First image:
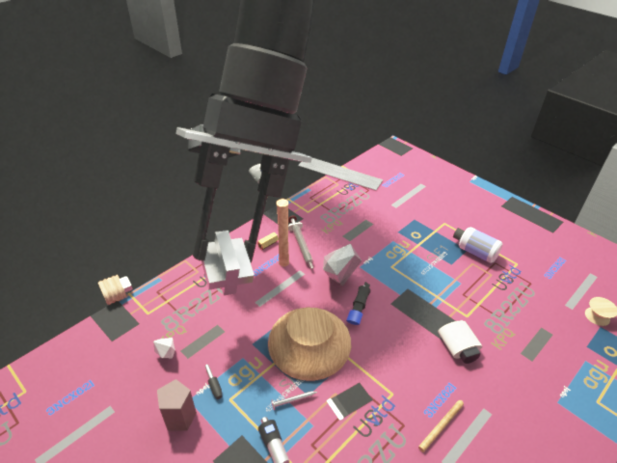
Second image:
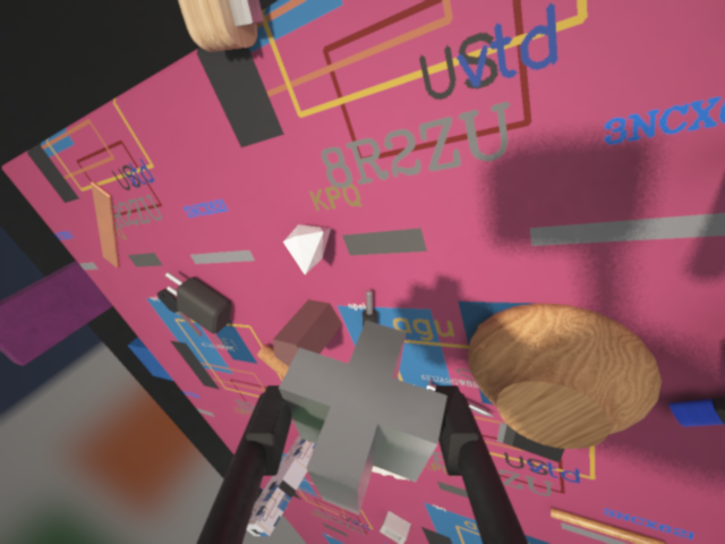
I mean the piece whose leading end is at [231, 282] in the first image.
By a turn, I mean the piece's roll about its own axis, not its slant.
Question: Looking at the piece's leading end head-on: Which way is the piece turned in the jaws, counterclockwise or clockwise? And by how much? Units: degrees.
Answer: counterclockwise, 19.2 degrees
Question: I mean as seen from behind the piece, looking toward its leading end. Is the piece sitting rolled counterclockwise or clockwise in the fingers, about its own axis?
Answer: clockwise
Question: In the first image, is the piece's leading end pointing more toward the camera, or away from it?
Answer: toward
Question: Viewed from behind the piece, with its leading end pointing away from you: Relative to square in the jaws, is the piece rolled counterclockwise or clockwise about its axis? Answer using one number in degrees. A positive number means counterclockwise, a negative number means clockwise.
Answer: -19.2
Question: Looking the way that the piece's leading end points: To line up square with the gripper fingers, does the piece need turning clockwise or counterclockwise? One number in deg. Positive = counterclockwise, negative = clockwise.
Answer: 19.2
